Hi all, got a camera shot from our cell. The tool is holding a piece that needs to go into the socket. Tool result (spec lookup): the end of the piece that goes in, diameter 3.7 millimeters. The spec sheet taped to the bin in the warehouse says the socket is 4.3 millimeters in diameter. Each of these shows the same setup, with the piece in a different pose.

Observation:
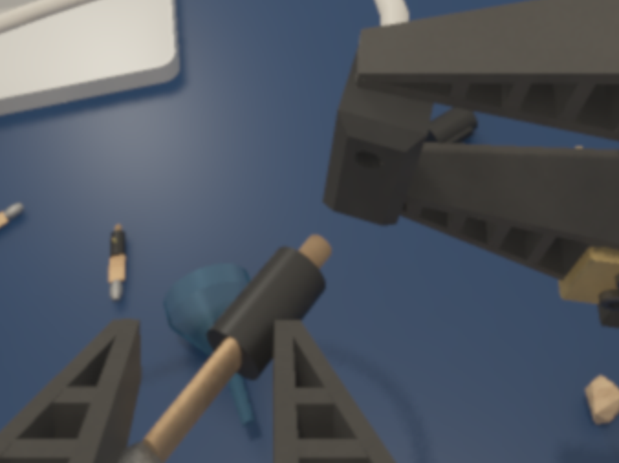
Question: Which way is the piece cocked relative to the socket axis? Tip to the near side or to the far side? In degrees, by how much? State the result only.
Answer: Far side, 6°
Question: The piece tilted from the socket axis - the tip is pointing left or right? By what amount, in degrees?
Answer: Right, 20°
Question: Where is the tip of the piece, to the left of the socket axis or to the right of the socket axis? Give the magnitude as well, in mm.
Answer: Left, 3 mm
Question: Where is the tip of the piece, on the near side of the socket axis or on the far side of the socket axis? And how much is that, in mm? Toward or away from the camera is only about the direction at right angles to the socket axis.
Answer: Far side, 4 mm
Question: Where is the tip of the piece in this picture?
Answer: [321, 244]

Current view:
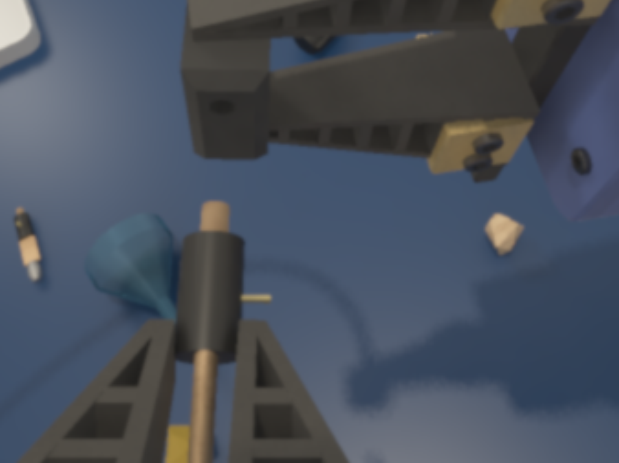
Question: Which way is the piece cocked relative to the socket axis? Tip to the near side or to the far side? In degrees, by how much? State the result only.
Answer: 0°
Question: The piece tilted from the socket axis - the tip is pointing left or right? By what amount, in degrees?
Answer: 0°
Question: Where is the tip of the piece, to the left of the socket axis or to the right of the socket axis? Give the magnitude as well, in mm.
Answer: 0 mm
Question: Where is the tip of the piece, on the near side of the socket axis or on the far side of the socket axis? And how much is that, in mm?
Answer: 0 mm
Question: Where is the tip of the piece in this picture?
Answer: [216, 206]

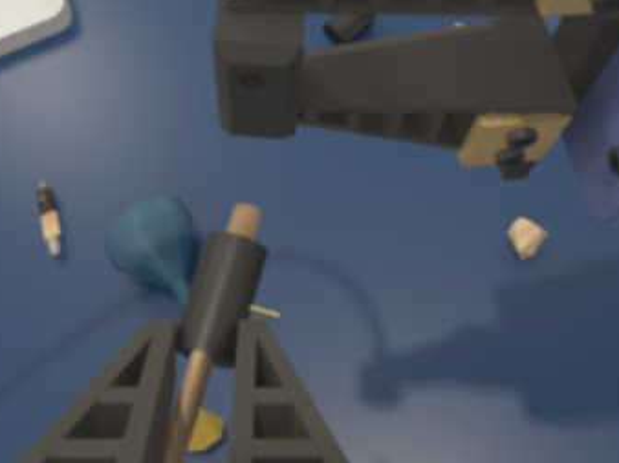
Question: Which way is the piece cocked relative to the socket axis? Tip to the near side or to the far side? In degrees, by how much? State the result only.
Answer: Near side, 2°
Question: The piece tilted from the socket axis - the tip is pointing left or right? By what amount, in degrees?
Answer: Right, 11°
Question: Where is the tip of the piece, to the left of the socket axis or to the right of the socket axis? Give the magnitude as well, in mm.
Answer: Right, 1 mm
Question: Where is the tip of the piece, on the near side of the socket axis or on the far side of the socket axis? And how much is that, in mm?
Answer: Far side, 4 mm
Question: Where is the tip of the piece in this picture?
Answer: [248, 209]

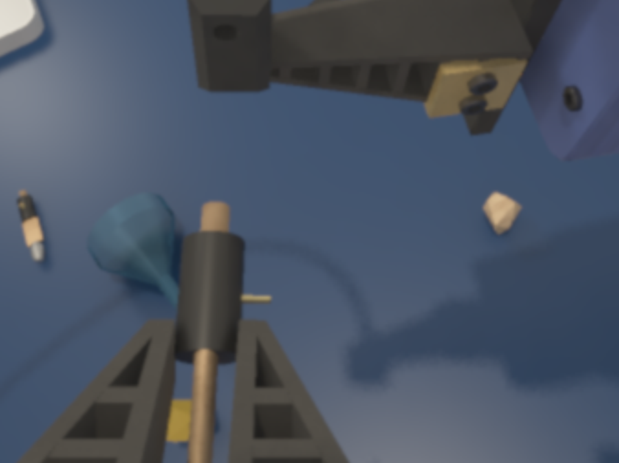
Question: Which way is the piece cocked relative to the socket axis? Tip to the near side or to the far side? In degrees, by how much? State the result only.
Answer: 0°
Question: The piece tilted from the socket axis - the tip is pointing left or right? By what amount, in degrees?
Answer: 0°
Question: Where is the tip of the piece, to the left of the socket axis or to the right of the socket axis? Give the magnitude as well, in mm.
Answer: 0 mm
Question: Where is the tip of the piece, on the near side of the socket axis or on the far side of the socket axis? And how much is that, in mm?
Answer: Far side, 3 mm
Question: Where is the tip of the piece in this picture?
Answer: [216, 207]

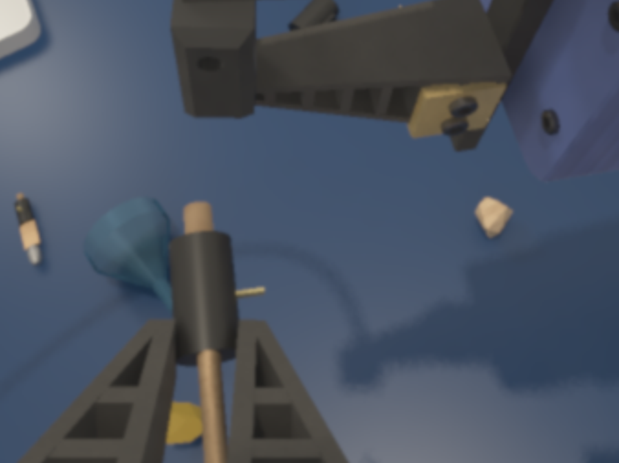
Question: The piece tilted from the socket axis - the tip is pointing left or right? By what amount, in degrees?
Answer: Left, 8°
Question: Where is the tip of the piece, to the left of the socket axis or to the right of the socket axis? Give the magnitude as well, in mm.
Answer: 0 mm
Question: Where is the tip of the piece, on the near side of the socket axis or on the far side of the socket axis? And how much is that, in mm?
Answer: Near side, 3 mm
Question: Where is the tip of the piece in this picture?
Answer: [197, 207]

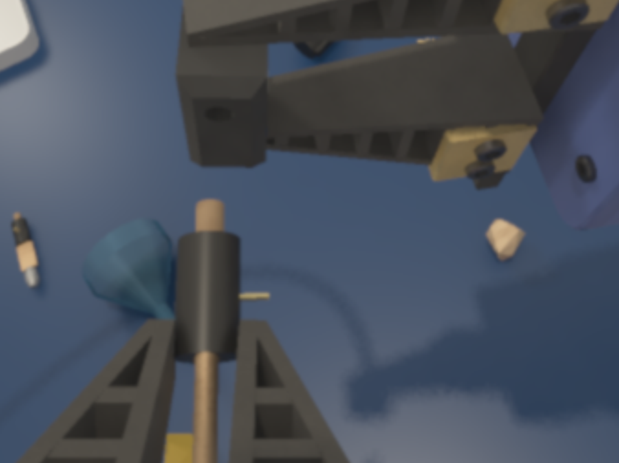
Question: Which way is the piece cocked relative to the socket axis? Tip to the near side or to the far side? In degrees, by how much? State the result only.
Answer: Near side, 3°
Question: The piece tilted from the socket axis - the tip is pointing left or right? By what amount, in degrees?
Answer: Left, 3°
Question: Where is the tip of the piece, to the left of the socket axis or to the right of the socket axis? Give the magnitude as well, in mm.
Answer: 0 mm
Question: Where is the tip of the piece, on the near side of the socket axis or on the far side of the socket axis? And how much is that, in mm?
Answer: Far side, 1 mm
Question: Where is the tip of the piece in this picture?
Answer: [210, 204]

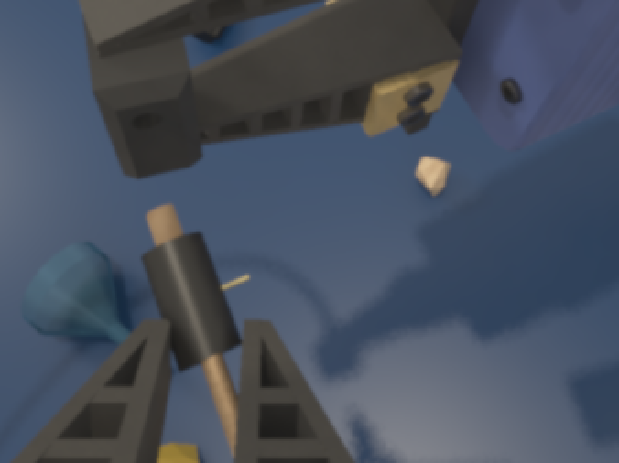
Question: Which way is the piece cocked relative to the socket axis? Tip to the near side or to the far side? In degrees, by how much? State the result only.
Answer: Near side, 9°
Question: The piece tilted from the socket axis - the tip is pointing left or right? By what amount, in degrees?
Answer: Left, 9°
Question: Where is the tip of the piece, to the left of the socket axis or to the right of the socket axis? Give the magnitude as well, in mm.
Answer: 0 mm
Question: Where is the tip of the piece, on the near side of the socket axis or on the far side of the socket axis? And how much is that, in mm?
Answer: Far side, 3 mm
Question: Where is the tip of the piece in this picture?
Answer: [159, 210]

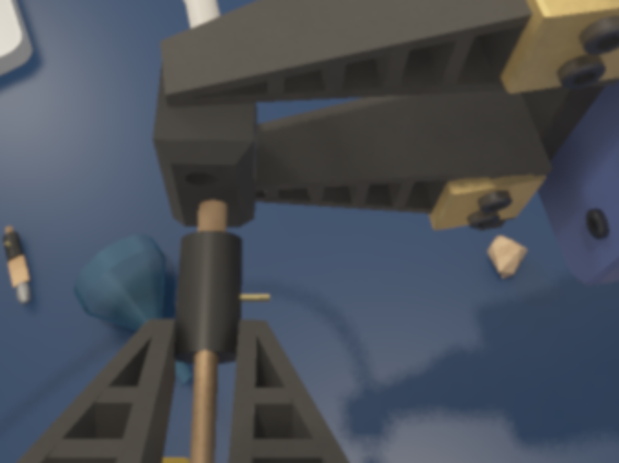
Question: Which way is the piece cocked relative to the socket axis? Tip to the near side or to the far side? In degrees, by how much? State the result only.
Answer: 0°
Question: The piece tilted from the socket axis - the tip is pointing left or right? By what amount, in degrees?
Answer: Left, 1°
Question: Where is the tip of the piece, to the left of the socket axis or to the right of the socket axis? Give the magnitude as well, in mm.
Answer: Right, 2 mm
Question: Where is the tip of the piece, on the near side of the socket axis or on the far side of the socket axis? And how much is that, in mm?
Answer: Far side, 4 mm
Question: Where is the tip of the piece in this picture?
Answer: [213, 205]
